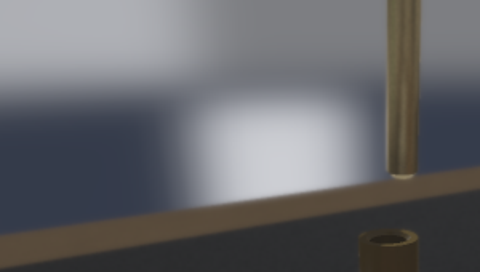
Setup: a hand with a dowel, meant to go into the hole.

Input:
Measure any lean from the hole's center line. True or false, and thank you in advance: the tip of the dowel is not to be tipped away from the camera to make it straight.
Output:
True
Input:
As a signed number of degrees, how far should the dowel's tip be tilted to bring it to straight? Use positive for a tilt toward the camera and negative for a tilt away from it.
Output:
+4°
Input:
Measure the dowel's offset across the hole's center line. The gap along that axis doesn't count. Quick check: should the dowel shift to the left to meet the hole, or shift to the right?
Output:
It should shift to the left.
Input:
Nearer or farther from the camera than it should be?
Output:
farther
